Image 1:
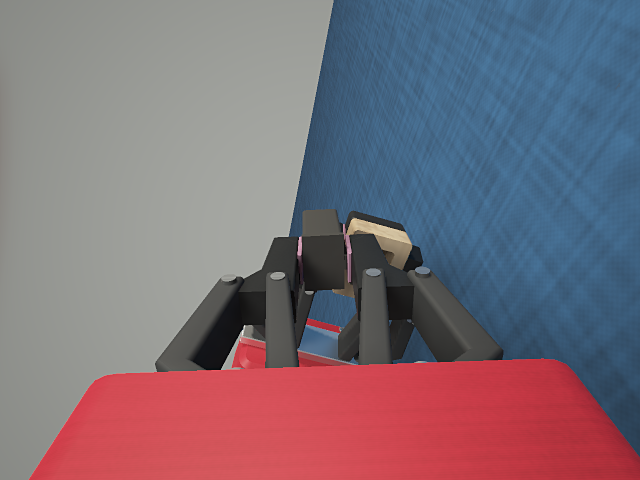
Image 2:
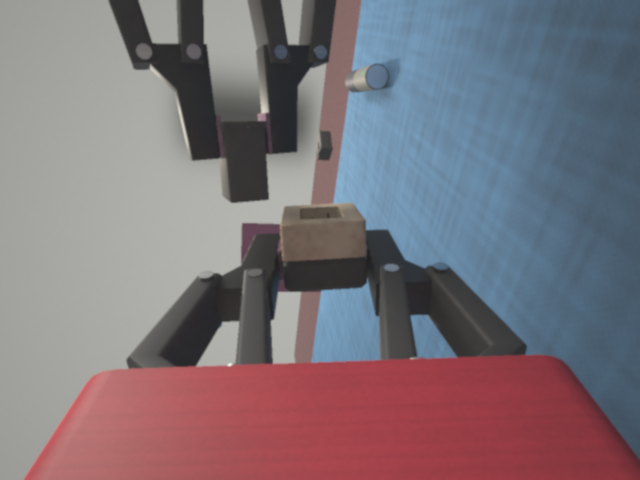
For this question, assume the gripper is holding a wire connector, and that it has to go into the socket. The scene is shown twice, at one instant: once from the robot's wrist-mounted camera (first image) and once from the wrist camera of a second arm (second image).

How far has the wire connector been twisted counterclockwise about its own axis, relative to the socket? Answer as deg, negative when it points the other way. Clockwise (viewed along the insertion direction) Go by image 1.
19

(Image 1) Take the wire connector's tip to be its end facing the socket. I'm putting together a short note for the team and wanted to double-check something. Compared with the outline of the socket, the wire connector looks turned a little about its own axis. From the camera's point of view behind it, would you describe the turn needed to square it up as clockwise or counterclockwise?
Clockwise

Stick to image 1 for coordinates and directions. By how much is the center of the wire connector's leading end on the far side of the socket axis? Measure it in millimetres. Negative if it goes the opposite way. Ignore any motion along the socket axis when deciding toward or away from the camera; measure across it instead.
-25

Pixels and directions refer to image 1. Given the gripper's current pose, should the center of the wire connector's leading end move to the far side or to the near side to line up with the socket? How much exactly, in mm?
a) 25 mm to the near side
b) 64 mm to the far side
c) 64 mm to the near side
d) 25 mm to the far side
d
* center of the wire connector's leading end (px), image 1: (320, 232)
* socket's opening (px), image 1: (371, 269)
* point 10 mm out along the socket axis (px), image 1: (374, 280)
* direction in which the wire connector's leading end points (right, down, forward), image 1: [-0.04, -0.42, 0.91]
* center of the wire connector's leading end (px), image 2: (244, 198)
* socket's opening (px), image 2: (320, 212)
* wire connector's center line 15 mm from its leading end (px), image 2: (241, 158)
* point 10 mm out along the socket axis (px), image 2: (319, 184)
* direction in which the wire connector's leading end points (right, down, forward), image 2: [0.03, 0.97, 0.24]
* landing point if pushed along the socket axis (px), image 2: (246, 209)
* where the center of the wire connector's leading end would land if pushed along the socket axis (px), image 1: (320, 228)

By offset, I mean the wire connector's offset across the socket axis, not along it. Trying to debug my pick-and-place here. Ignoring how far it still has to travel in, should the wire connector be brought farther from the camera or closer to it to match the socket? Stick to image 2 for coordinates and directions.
Closer

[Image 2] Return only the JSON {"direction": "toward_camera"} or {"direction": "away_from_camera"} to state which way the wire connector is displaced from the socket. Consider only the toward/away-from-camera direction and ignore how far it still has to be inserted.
{"direction": "away_from_camera"}
